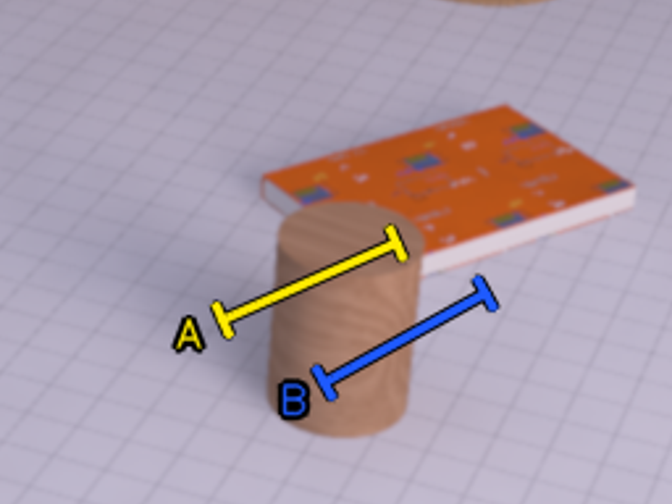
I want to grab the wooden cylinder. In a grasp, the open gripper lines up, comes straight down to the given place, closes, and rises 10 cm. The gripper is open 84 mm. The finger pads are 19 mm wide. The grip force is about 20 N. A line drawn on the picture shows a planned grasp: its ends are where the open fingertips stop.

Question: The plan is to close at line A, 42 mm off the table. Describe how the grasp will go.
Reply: It's held firmly, and lifts cleanly.
